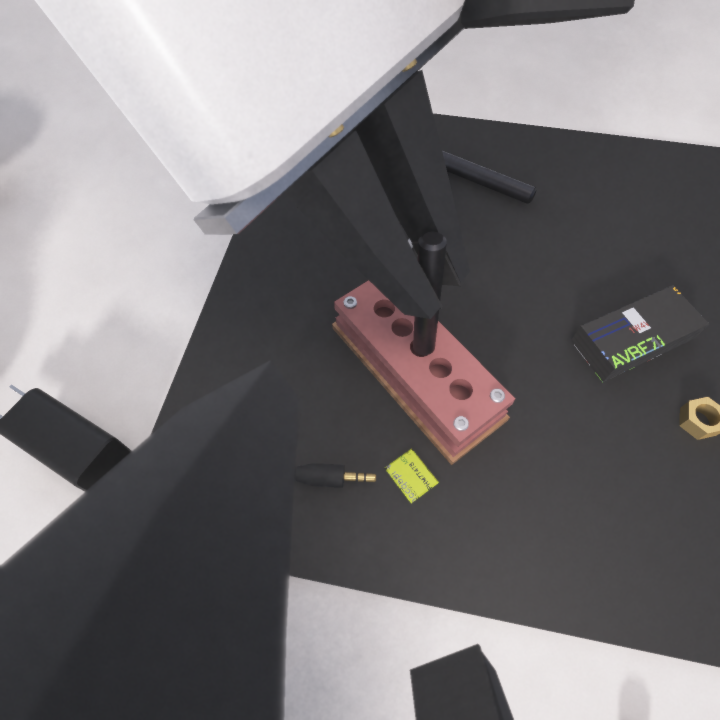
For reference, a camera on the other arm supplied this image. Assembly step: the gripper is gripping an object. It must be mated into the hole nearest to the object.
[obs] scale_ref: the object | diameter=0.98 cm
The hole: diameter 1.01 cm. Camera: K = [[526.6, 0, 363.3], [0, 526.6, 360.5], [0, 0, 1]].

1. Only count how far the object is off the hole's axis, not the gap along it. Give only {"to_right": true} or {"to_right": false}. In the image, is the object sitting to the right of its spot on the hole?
{"to_right": true}

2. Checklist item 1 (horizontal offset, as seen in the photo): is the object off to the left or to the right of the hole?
Right

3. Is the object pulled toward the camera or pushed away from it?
pulled

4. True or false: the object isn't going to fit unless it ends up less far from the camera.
False

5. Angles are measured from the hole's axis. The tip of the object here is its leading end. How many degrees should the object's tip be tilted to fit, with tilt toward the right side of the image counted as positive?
-3°

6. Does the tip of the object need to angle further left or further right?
Further left

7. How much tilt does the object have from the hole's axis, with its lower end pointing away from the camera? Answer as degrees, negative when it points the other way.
-7

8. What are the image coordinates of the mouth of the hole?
(421, 347)

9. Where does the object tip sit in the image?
(423, 348)

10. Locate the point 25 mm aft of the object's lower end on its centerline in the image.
(426, 311)

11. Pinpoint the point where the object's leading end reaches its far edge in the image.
(424, 342)

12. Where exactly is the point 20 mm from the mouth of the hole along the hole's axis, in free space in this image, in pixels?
(425, 323)

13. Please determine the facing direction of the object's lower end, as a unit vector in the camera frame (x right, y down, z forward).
[0.04, 0.59, 0.81]

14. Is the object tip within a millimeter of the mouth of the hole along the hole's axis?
yes

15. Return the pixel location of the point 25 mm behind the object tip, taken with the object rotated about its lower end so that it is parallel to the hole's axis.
(429, 317)
